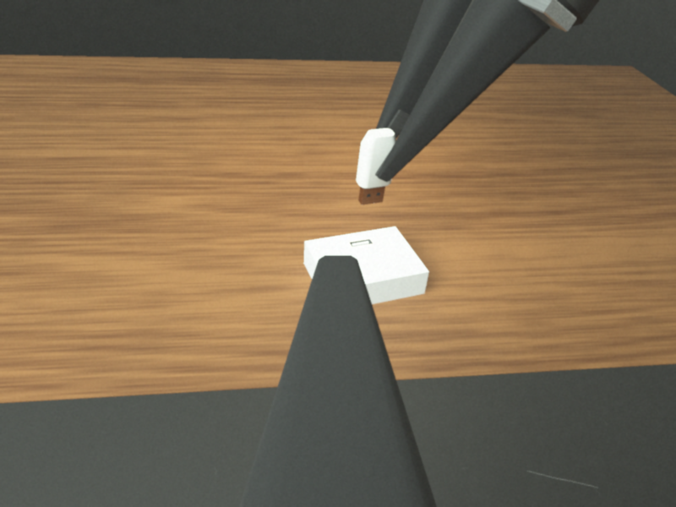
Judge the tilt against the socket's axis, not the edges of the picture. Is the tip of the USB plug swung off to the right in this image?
No.
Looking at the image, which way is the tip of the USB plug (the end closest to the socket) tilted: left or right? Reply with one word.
left
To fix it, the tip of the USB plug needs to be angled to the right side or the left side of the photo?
It needs to be angled to the right side.
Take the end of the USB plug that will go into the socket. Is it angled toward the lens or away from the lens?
Away from the lens
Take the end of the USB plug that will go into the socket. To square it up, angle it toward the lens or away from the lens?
Toward the lens
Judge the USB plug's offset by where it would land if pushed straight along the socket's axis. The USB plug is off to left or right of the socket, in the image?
Right
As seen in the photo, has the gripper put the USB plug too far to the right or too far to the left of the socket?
It has put it too far to the right.
